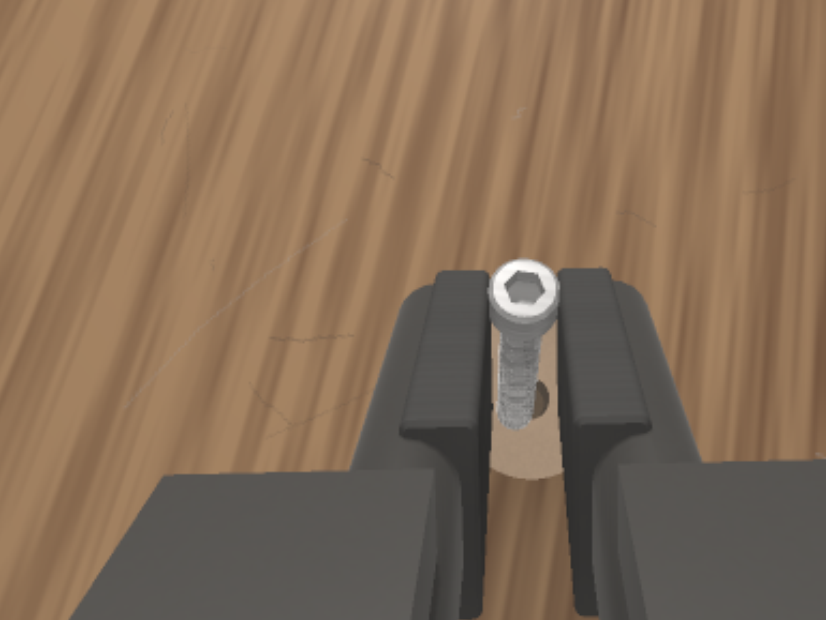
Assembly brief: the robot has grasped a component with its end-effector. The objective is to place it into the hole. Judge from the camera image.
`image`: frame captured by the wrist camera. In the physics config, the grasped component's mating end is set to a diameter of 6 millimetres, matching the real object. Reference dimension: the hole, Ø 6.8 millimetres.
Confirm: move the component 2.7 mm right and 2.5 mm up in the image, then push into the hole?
Not yet. Swing the component's rear end 20° down in the image, pivoting on its leading end. Then make that move, and push it straight in.

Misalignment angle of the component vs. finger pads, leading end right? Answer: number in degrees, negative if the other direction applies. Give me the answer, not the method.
-3
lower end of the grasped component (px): x=514, y=412
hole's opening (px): x=529, y=398
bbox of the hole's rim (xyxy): [510, 377, 549, 419]
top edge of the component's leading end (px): x=514, y=395
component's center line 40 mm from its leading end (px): x=524, y=290

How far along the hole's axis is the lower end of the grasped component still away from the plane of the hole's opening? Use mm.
Unclear from nearly end-on: about 0 to 16 mm. A look from the side would help.
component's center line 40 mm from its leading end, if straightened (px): x=518, y=403
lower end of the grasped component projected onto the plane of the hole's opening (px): x=514, y=414
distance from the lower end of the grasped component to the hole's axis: 3.7 mm
